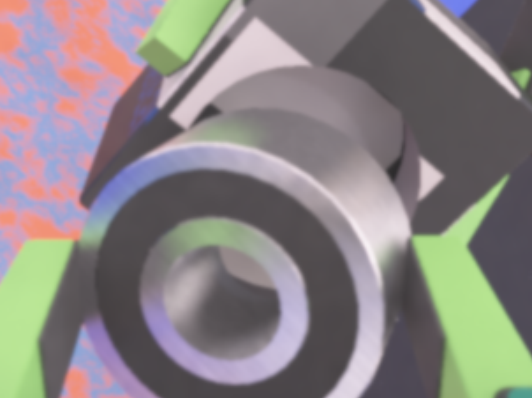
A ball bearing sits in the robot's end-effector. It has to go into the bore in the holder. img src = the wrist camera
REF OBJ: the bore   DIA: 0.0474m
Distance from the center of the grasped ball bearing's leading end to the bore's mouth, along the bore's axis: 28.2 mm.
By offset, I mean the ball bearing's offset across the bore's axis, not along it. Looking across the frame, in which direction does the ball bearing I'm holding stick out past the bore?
To the left.

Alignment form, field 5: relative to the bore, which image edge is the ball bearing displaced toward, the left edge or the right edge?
Left edge

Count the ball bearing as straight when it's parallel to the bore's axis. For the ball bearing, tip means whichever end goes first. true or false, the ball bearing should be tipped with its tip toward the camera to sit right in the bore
true

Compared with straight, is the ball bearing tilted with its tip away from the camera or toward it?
It's tilted with its tip away from the camera.

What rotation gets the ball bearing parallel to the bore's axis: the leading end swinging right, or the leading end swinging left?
left

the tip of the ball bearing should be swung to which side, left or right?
left

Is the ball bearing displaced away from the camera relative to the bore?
No

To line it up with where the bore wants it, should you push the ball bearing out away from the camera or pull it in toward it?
Push out

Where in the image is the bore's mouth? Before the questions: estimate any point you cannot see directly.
[297, 184]

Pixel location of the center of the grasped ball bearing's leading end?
[269, 248]

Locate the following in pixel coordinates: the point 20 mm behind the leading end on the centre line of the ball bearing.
[229, 294]

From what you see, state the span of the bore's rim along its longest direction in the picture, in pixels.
247 px

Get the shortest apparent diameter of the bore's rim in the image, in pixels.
223 px

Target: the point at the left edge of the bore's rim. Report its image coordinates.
[175, 194]

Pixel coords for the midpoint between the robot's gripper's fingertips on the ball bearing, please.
[243, 275]

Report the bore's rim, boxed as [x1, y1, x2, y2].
[174, 65, 420, 289]

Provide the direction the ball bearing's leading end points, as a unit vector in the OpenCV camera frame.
[0.32, -0.31, 0.90]

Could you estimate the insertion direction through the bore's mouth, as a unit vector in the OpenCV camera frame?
[0.00, -0.45, 0.89]

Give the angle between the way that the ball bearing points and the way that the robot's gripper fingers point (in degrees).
19°

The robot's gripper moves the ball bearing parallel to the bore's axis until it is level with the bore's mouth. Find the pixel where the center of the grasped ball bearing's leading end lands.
[266, 177]
